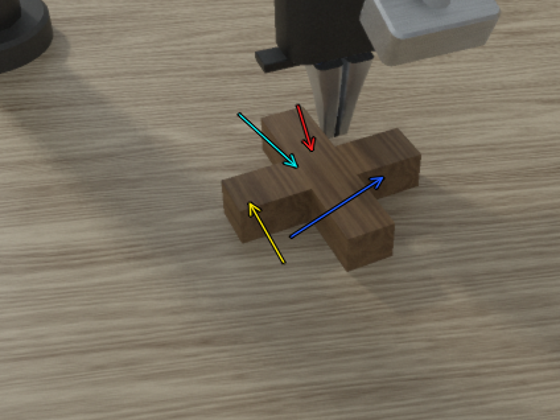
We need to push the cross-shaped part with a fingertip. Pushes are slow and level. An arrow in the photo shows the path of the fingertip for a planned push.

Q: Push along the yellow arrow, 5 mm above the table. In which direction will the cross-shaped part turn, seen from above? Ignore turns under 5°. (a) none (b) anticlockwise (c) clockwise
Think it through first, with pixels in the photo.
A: The push goes from (283, 262) to (250, 203).
In the photo, it goes mostly up.
The center of mass is at (323, 183). Projected to the push's height, it's at (323, 192).
The push's line passes left of the center of mass.
Pushing up, left of the center of mass, turns it clockwise.
Answer: c
